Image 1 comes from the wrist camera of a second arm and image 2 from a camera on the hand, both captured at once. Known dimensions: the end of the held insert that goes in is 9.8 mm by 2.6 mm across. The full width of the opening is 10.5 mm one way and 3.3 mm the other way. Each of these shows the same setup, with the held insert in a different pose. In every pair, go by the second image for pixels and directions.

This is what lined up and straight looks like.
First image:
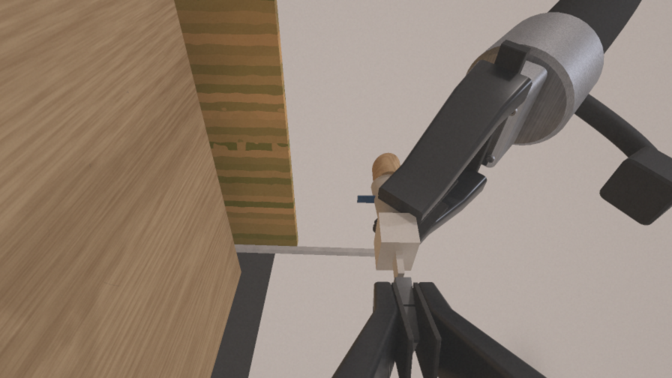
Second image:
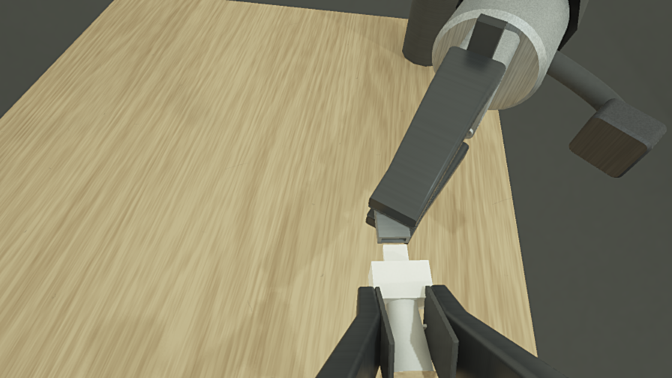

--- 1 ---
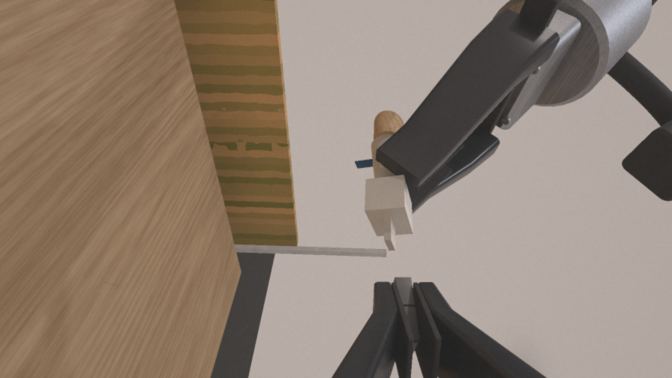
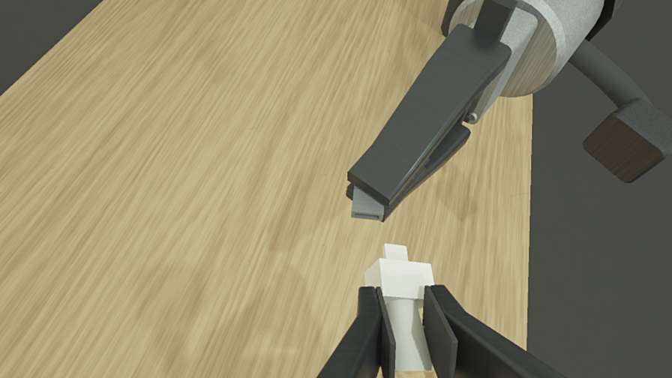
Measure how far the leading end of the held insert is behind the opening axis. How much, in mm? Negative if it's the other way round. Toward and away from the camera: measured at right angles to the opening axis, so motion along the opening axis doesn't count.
6

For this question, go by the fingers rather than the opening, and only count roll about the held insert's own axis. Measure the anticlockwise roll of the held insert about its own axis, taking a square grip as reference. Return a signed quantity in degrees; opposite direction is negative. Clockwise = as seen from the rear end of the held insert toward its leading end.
-18

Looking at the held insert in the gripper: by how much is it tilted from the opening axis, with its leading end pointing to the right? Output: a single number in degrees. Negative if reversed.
-8

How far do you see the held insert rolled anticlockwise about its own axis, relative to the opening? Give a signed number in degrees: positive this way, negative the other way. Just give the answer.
-18

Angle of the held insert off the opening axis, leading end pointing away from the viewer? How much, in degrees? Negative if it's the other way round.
3

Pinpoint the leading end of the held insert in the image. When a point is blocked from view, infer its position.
(394, 246)

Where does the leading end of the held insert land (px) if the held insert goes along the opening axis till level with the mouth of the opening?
(395, 223)

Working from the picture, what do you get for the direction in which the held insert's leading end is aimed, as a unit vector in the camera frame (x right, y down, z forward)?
[-0.03, -0.84, 0.55]

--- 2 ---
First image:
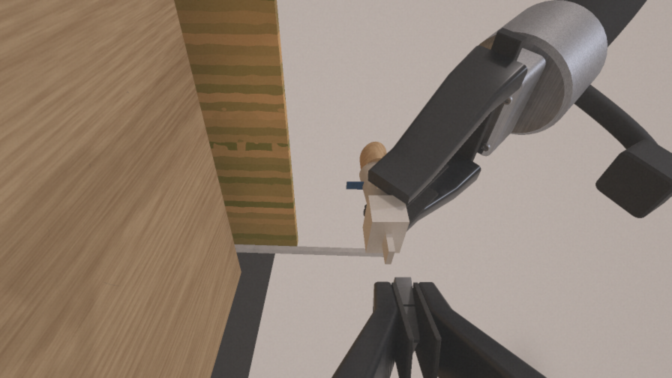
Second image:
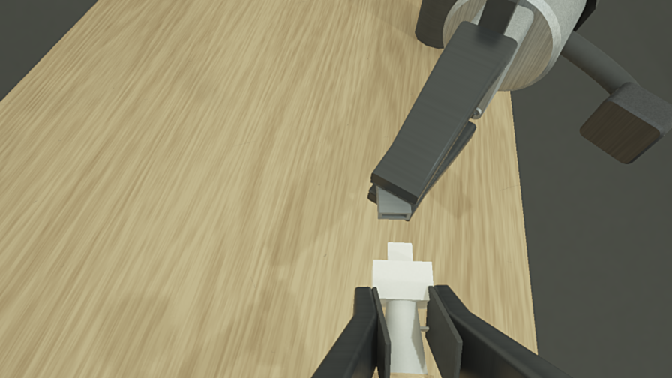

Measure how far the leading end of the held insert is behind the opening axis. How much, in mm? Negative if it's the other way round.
4

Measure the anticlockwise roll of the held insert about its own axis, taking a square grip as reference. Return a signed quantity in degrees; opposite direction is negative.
3

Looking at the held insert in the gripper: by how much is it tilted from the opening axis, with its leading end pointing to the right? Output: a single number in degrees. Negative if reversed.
3

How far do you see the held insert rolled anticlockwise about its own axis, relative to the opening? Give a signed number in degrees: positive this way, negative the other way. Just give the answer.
3

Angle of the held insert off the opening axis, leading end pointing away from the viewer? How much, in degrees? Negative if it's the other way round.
-2

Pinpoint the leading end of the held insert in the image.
(399, 243)

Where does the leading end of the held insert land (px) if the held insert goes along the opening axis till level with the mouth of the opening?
(397, 219)

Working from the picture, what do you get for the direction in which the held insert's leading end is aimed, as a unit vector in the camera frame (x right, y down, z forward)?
[0.05, -0.88, 0.48]

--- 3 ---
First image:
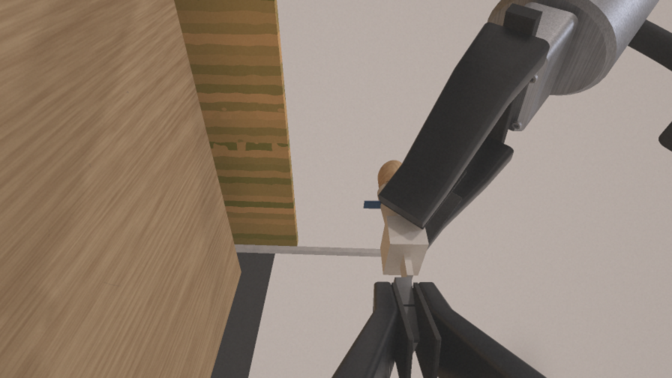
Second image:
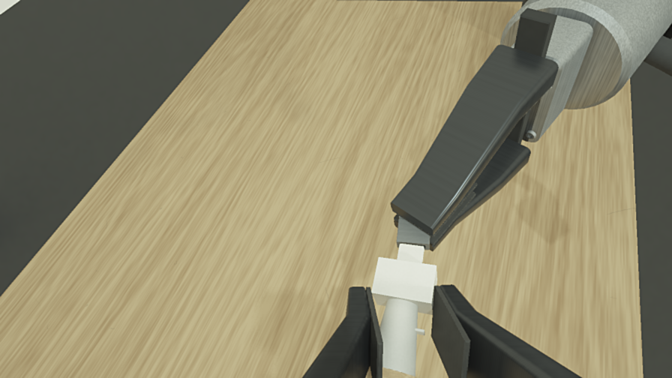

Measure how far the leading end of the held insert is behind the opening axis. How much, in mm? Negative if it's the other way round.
-3

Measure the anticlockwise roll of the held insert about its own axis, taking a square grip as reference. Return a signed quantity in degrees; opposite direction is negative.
15

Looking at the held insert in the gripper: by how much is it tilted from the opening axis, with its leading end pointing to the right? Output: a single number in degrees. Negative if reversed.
4

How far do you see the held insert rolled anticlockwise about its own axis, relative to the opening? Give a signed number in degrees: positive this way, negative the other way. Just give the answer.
1

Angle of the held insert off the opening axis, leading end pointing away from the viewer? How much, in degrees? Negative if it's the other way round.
0

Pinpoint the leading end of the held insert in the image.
(412, 246)

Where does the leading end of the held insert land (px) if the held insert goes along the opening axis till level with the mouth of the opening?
(412, 242)

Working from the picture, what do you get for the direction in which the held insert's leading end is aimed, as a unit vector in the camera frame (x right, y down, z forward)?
[0.25, -0.84, 0.49]

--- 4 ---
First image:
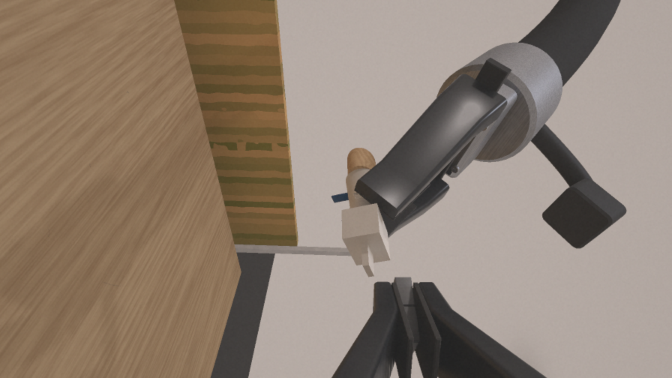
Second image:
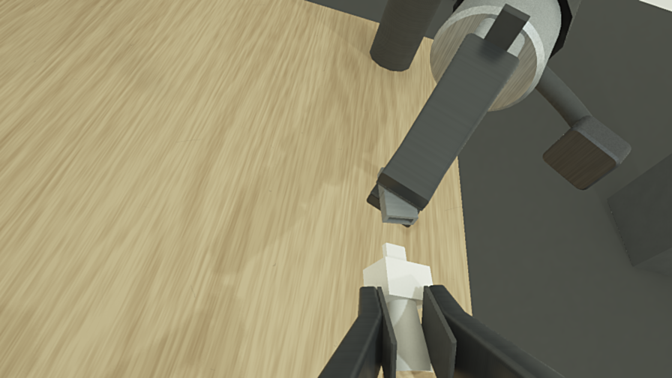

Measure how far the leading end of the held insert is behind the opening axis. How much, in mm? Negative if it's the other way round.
11

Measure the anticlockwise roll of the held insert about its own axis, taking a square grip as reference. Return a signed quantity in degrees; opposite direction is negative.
-30

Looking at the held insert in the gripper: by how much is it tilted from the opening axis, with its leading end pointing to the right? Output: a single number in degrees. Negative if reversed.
0

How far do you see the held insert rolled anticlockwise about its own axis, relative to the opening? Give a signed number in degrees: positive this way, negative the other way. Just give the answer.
-18

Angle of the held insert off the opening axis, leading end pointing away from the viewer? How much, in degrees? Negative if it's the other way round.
0

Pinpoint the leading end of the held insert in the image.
(393, 246)

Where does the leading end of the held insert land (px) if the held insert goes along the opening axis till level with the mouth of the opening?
(391, 234)

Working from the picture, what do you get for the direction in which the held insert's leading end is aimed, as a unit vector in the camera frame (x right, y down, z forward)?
[-0.03, -0.84, 0.55]

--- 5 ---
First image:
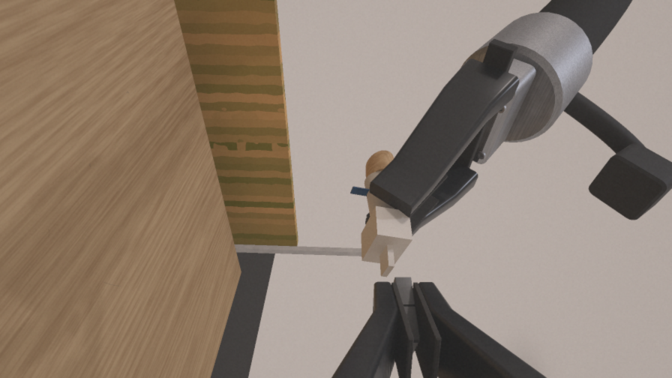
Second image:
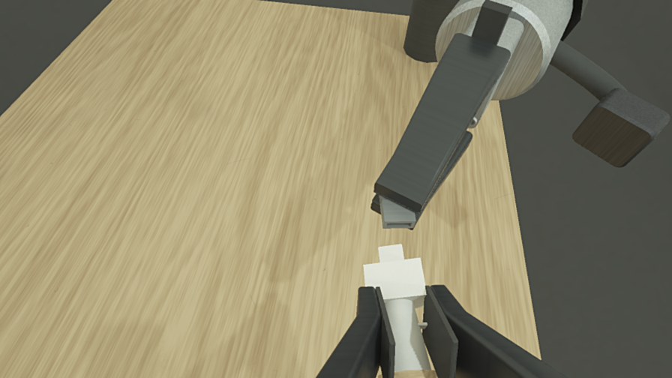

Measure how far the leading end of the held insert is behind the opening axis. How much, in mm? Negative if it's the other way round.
3

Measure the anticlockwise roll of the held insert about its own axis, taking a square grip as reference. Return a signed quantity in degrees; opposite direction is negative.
13

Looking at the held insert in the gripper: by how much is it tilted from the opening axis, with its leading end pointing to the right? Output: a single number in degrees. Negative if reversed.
-1

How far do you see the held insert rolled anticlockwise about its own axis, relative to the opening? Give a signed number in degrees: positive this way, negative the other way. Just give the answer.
13

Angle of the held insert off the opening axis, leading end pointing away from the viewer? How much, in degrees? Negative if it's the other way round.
1

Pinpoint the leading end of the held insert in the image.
(390, 246)

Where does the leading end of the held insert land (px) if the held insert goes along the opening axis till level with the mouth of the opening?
(388, 229)

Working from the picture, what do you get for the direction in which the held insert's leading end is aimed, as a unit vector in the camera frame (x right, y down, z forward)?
[-0.04, -0.82, 0.57]
